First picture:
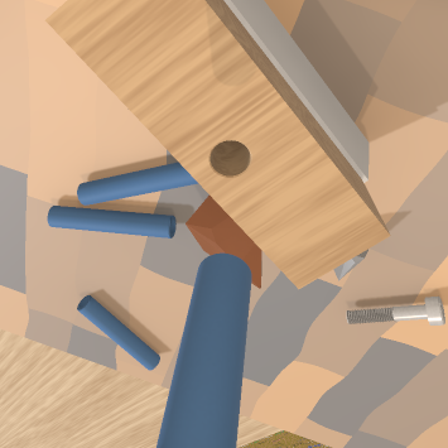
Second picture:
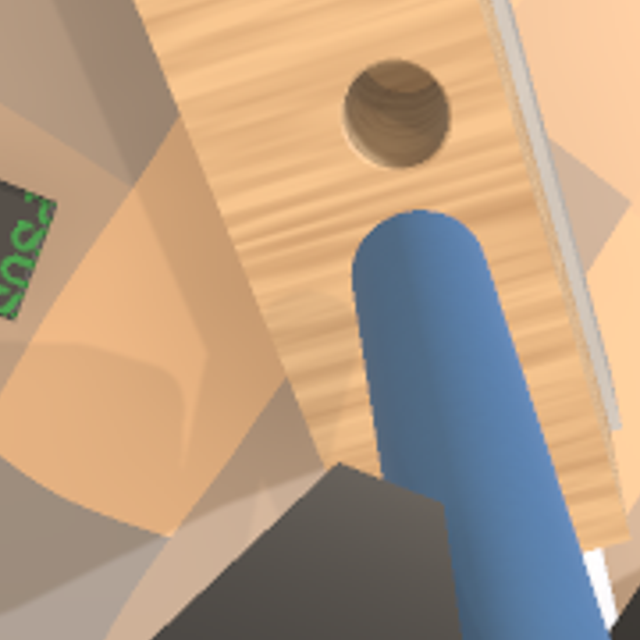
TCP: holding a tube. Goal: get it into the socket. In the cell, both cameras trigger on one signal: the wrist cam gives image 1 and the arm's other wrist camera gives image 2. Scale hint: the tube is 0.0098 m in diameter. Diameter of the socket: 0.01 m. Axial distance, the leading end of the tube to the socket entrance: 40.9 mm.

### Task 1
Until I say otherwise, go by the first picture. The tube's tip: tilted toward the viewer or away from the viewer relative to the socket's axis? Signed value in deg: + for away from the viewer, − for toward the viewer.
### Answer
1
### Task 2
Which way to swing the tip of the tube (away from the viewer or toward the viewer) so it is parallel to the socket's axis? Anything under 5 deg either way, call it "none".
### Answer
none
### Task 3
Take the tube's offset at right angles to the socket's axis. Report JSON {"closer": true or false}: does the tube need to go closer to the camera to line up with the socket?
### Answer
{"closer": true}
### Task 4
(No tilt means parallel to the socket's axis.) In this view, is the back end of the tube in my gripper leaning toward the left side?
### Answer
Yes
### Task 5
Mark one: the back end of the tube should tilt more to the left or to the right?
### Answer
right
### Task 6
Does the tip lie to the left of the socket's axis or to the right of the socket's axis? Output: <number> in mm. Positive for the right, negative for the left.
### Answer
-3
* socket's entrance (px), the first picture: (230, 159)
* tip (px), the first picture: (224, 275)
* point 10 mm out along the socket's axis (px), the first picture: (232, 179)
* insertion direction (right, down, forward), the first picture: [-0.01, -0.46, 0.89]
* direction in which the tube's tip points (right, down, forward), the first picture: [0.12, -0.44, 0.89]
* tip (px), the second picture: (419, 275)
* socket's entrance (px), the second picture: (395, 117)
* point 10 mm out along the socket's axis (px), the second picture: (392, 149)
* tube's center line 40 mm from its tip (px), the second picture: (501, 614)
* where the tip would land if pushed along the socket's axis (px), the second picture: (427, 113)
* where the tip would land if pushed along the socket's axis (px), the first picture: (219, 164)
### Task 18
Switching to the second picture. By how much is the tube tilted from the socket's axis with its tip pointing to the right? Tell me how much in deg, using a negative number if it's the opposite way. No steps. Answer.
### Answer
-7
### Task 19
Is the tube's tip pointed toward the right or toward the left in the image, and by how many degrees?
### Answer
Toward the left, 7°
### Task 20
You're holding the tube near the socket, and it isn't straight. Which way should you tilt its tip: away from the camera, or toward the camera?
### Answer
away
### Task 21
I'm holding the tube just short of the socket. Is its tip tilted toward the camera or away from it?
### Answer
Toward the camera.
